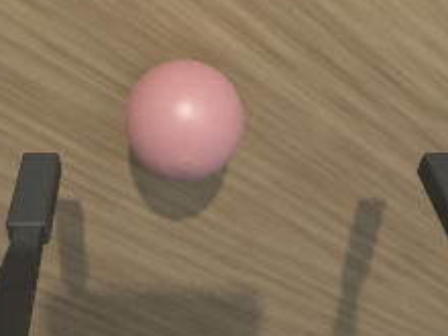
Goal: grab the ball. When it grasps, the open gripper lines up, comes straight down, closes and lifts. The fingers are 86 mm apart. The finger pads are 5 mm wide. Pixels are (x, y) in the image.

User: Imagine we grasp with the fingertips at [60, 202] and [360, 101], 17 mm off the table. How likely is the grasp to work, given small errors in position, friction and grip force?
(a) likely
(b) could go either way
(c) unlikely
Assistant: b
